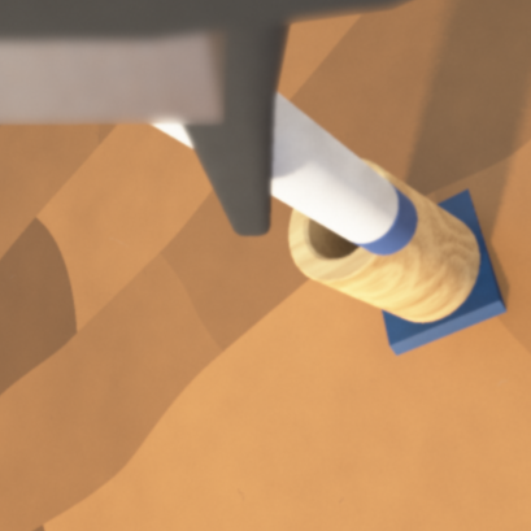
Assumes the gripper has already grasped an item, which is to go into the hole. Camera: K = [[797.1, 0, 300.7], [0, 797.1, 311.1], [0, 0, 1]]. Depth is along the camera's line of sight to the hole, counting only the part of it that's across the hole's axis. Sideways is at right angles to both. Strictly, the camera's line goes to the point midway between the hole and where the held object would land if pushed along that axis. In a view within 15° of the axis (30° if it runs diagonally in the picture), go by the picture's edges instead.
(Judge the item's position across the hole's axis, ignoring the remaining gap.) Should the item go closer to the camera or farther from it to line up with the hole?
Farther

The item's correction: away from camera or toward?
Away from the camera.

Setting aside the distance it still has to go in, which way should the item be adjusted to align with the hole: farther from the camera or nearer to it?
Farther

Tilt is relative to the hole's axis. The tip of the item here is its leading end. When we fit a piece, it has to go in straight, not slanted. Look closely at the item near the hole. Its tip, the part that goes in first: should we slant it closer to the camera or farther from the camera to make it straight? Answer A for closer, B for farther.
A

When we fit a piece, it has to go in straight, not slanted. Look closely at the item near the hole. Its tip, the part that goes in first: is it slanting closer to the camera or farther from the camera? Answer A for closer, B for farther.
B

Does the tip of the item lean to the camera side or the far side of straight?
It leans to the far side, by 9.7°.
